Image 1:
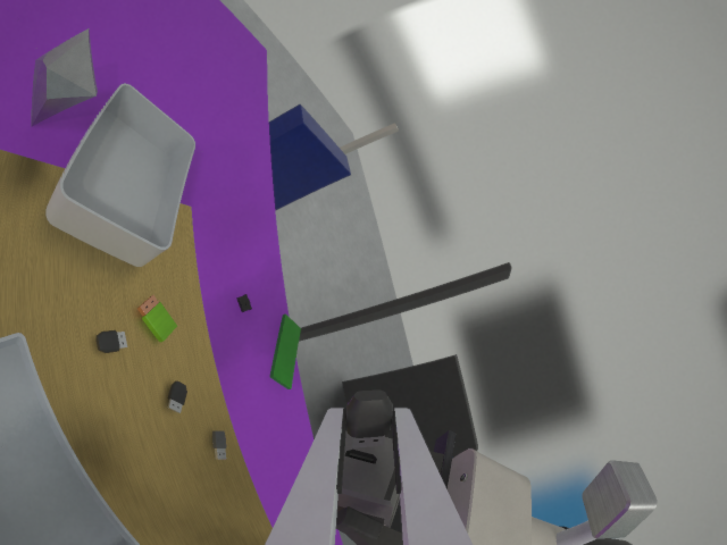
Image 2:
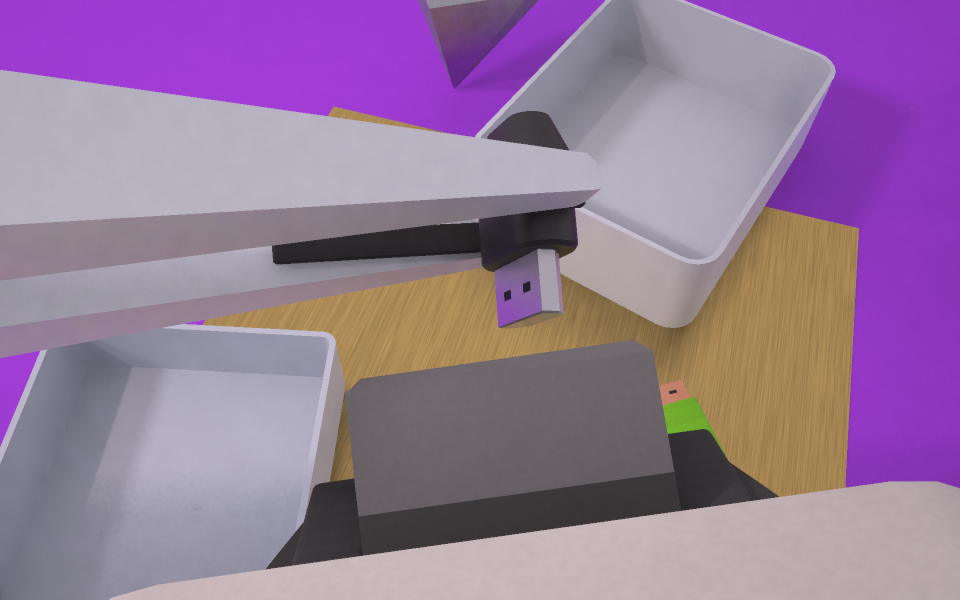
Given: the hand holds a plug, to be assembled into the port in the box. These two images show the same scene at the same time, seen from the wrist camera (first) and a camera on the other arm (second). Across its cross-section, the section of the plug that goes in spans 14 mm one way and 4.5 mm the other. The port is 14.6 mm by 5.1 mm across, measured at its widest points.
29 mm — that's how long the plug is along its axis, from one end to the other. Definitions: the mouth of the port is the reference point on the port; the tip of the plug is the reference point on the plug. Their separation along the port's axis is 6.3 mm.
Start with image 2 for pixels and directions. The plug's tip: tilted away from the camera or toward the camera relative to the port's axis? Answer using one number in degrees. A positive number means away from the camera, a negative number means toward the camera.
-0.4
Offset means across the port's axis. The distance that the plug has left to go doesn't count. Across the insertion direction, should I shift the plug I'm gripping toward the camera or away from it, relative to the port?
I should shift it away from the camera.
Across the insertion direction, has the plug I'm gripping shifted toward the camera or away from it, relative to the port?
It has shifted toward the camera.
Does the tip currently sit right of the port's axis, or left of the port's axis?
right
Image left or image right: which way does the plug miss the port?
Image right
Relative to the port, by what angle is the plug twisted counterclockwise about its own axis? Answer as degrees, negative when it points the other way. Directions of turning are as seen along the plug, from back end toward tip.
25.7
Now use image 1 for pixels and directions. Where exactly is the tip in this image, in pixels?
[367, 443]
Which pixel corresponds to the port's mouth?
[361, 456]
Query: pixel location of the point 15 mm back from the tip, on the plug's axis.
[369, 420]
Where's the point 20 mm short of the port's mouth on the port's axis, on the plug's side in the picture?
[361, 428]
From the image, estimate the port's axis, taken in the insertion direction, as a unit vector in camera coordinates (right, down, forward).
[-0.02, 0.93, 0.36]
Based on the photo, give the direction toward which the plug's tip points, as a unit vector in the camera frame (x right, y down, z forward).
[-0.04, 0.96, 0.29]
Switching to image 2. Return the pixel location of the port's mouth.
[516, 369]
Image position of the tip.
[533, 321]
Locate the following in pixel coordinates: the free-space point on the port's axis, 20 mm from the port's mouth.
[496, 235]
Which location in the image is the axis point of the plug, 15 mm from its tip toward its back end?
[525, 219]
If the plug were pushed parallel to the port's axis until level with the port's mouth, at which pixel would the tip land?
[540, 364]
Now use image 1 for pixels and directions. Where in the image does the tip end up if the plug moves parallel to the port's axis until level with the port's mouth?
[367, 451]
